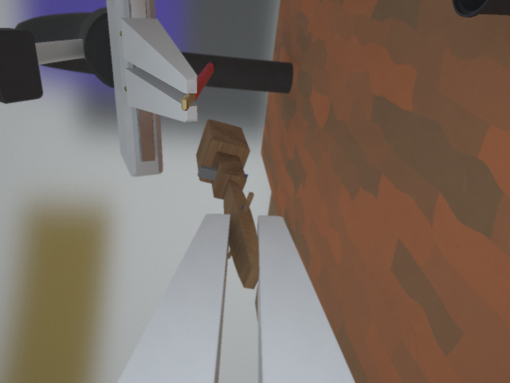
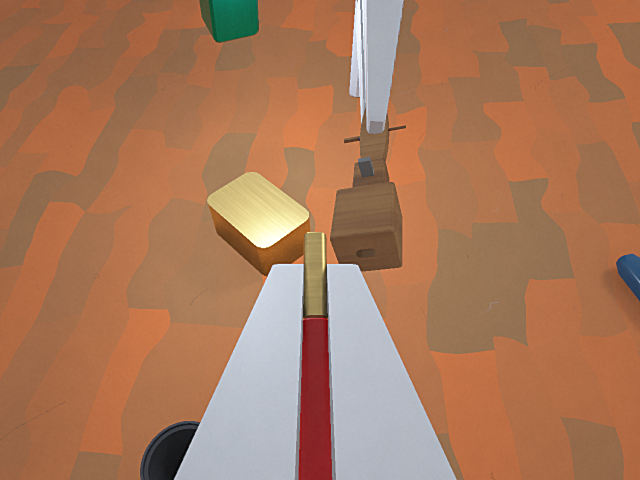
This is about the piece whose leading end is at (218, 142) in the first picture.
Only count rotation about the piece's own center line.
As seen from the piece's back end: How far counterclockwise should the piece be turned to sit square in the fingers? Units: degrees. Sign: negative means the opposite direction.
18

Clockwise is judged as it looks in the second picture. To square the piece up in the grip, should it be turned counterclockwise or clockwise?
clockwise

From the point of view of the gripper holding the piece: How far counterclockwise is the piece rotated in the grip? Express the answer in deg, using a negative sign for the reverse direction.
-18
